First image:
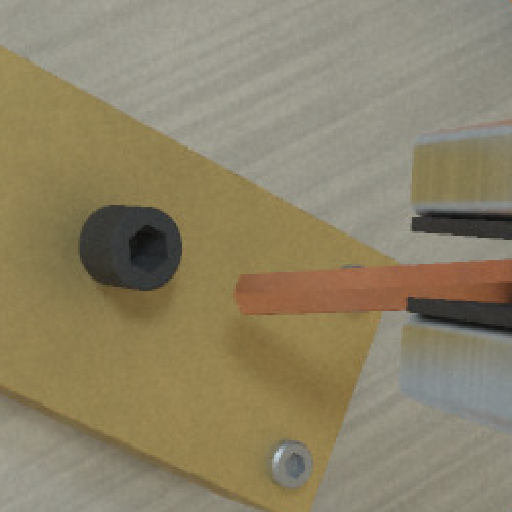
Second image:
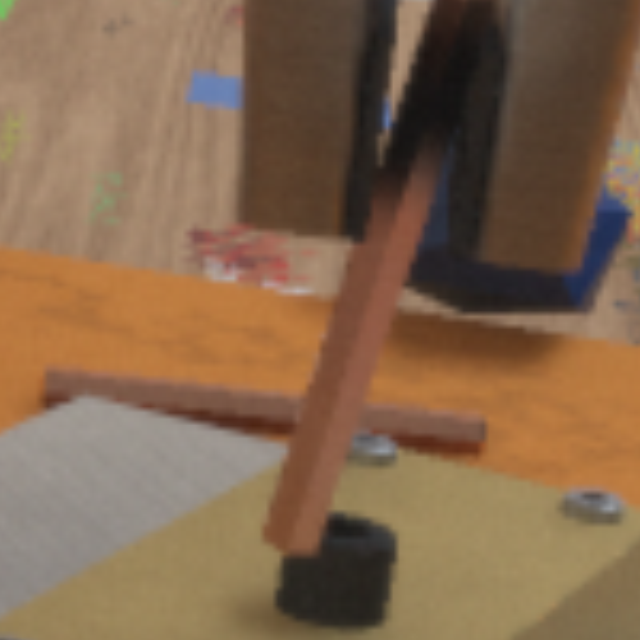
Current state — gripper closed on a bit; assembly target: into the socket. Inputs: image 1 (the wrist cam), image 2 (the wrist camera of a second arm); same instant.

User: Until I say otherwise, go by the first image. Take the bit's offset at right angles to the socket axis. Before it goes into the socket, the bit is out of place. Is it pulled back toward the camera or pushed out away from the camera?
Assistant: Pushed out

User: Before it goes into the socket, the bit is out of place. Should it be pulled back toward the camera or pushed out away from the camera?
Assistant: Pulled back

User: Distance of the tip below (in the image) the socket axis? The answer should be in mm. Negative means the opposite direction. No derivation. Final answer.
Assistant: 3.5

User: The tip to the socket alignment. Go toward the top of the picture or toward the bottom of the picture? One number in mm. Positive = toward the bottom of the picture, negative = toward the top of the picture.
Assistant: -3.5

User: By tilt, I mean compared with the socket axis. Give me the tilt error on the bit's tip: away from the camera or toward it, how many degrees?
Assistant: Toward the camera, 16.9°

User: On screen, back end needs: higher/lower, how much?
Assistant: Lower, 8.8°

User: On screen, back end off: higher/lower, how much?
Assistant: Higher, 8.8°

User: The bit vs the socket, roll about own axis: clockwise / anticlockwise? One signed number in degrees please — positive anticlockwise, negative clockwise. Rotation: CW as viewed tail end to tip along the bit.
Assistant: 20.3

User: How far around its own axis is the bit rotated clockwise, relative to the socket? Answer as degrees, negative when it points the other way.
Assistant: -20.3
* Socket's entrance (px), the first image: (148, 249)
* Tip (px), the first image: (245, 295)
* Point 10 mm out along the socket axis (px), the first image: (205, 255)
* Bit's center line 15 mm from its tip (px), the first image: (374, 289)
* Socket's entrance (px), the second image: (342, 528)
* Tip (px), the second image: (288, 540)
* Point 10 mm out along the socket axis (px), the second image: (361, 404)
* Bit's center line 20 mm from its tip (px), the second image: (360, 320)
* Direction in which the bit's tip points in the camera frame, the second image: [-0.24, 0.81, 0.54]
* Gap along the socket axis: 1.9 mm
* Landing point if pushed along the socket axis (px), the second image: (285, 563)
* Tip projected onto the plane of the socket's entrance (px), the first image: (234, 293)

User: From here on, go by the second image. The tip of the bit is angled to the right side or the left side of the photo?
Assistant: It is angled to the left side.

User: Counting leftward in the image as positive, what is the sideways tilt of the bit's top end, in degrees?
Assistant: -8.1°
